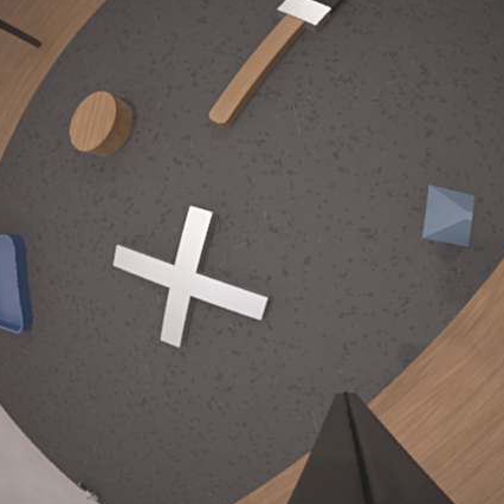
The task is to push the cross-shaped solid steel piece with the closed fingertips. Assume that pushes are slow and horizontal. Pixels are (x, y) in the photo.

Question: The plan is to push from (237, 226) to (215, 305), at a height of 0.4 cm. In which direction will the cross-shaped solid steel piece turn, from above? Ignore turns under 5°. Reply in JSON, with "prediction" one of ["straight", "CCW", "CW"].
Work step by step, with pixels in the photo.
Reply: In the photo, it goes mostly down.
The center of mass is at (185, 279).
The push's line passes right of the center of mass.
Pushing down, right of the center of mass, turns it clockwise.
Answer: {"prediction": "CW"}
